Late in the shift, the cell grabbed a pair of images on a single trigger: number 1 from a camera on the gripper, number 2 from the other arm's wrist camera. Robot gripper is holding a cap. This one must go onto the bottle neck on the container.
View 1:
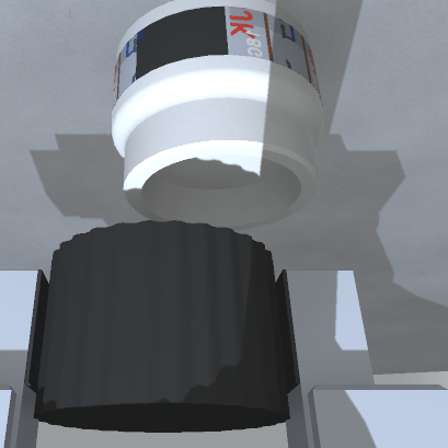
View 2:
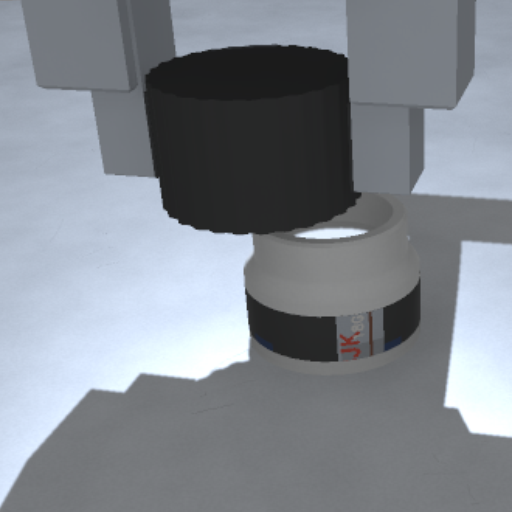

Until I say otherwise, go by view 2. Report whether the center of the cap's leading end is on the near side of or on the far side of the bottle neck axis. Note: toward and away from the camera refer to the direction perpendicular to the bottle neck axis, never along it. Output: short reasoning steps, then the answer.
View 2: leading end at (263, 194), bottle neck at (329, 211)
View 1: leading end at (162, 265), bottle neck at (220, 195)
Let g be the gap along the axis, d the offset away from view 2's camera, and s the offset to the right in view 2
s ≈ -16.1 mm
In view 2 it looks 5.1 mm out along the axis: 0.92 g + 0.39 d + 0.01 s = 5.1
In view 1 it looks 14.7 mm out along the axis: 0.89 g - 0.44 d - 0.1 s = 14.7
Solving: g = 9.9 mm, d = -9.8 mm
So: near side

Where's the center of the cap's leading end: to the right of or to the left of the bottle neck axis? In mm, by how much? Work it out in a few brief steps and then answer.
Leading end at (263, 194), bottle neck at (329, 211)
Gap along the axis ≈ 9.9 mm
Pushed straight on, it lands at (266, 231)
Its miss has a component of 64.0 px left
Scale that way ≈ 3.97 px/mm
Offset = 64.0 / 3.97 = 16.1 mm
So: left, 16.1 mm

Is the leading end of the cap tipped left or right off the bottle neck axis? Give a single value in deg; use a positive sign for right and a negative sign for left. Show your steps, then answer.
Leading end at (263, 194)
30 mm back along its center line: (252, 71)
If it were straight, that would be at (252, 71)
The difference has a component of 0.3 px left
At about 4.42 px/mm, that's 0.3 / 4.42 = 0.1 mm
Its tail end leans asin(0.1 / 30) = 0° that way
So: 0
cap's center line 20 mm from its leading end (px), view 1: (162, 362)
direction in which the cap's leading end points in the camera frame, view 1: [0.00, -0.83, 0.55]
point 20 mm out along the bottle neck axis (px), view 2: (325, 137)
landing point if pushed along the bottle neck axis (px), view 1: (162, 223)
